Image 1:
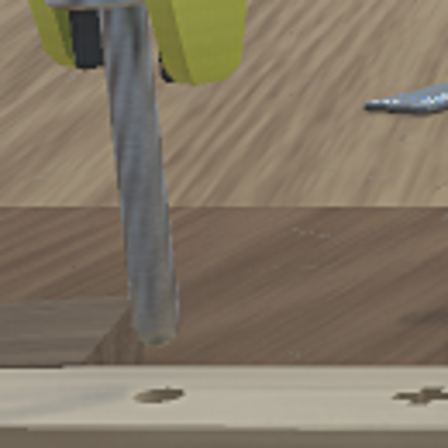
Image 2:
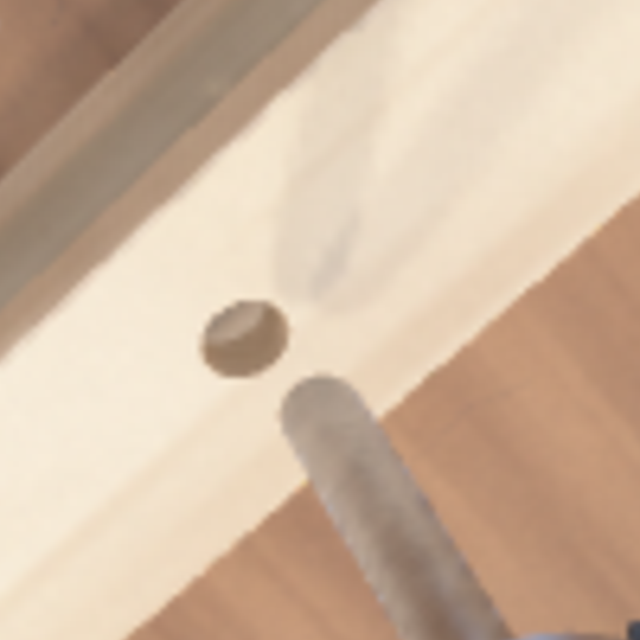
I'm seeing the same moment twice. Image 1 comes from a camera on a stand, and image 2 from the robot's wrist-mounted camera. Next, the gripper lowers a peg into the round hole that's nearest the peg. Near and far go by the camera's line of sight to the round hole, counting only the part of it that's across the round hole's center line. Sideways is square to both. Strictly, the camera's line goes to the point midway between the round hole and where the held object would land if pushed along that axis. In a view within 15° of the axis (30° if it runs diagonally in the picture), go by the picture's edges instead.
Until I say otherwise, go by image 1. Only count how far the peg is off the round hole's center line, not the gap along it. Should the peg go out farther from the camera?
No
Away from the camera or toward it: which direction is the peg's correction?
Toward the camera.
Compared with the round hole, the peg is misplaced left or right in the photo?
Right
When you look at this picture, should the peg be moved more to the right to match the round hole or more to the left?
left
